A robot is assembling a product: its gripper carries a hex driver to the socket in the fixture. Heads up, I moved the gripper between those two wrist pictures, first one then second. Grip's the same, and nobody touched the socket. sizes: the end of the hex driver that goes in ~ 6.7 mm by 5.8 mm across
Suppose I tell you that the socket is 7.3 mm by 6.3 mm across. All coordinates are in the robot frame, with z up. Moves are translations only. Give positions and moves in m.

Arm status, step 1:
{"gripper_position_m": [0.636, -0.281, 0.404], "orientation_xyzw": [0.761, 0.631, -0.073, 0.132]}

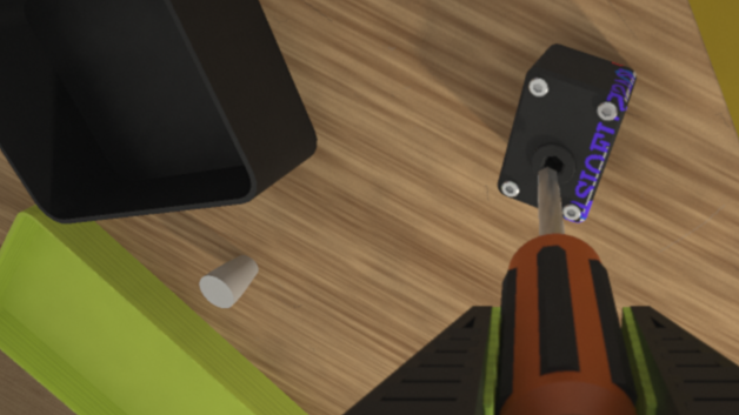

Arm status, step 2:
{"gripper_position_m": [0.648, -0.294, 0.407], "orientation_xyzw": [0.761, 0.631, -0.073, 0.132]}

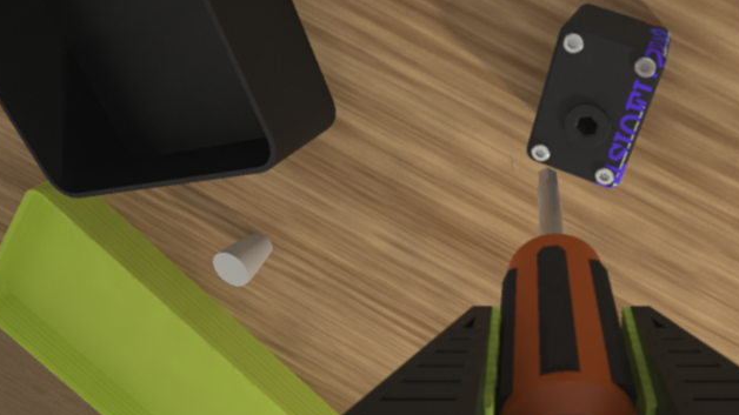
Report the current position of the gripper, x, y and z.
[0.648, -0.294, 0.407]
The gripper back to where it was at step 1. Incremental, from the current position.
[-0.012, 0.013, -0.003]
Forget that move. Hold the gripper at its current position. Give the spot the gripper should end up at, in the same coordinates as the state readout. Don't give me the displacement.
[0.648, -0.294, 0.407]
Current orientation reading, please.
[0.761, 0.631, -0.073, 0.132]
